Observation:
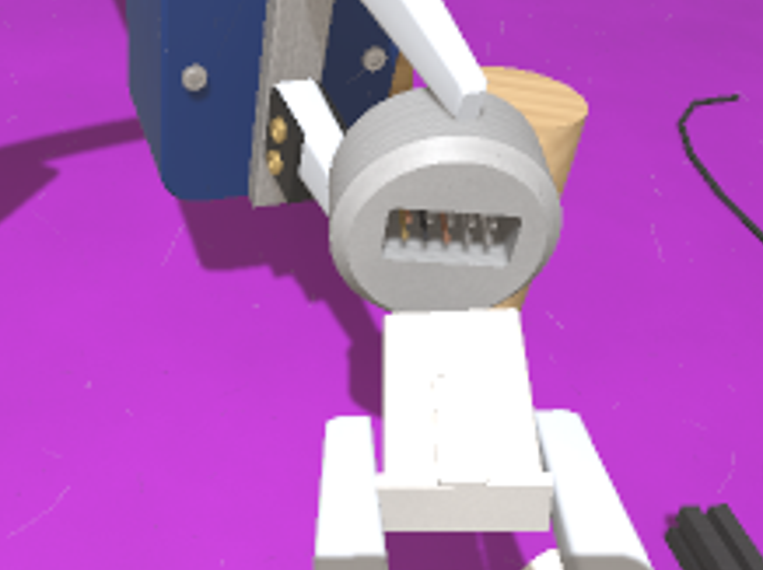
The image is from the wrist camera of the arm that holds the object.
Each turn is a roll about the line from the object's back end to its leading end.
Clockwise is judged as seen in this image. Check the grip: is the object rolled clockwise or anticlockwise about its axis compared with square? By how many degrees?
7 degrees anticlockwise

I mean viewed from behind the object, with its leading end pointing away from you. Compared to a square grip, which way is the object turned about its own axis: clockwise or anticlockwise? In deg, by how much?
7 degrees anticlockwise
